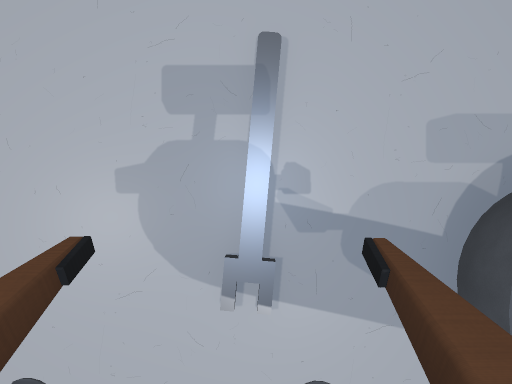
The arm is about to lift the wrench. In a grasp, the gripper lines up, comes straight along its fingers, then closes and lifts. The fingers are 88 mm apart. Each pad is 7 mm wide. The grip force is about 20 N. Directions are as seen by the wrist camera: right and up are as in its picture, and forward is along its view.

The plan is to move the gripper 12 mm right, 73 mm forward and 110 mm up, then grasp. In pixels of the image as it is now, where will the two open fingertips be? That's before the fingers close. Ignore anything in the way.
[182, 28] and [337, 28]

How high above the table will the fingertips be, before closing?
49 mm

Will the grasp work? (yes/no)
no
